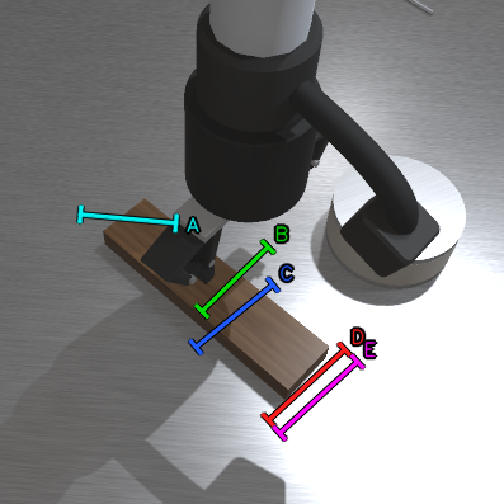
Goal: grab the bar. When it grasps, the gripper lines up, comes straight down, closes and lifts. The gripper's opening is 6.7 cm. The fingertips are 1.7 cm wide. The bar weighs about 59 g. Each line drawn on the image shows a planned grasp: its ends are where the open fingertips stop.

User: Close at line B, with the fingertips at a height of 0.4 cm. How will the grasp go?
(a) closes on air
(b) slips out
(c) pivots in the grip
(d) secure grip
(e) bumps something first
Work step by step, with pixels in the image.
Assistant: Open fingertips: [202, 311] and [268, 246]
Way in: a finger hits the bar at [211, 311].
Answer: e
